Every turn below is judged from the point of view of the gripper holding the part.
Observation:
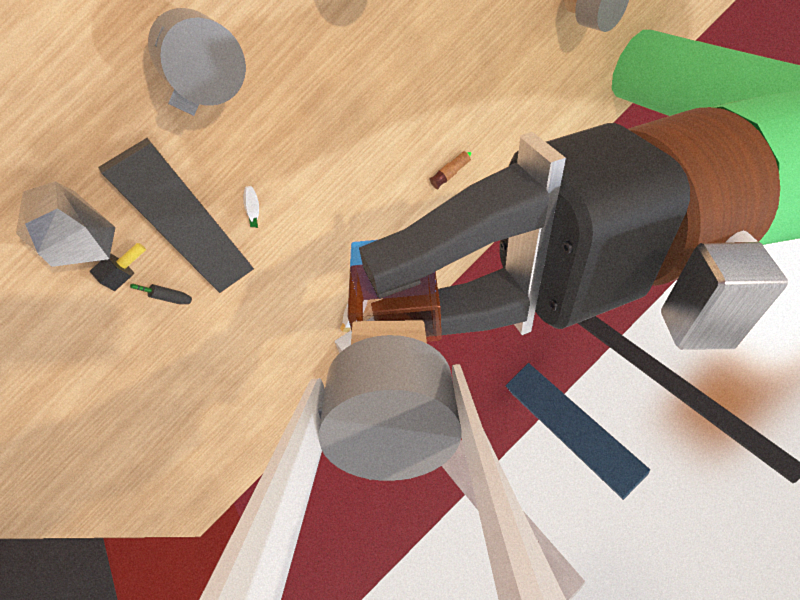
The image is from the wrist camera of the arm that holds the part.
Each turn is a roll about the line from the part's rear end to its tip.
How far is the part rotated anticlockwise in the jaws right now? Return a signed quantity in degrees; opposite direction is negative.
-6
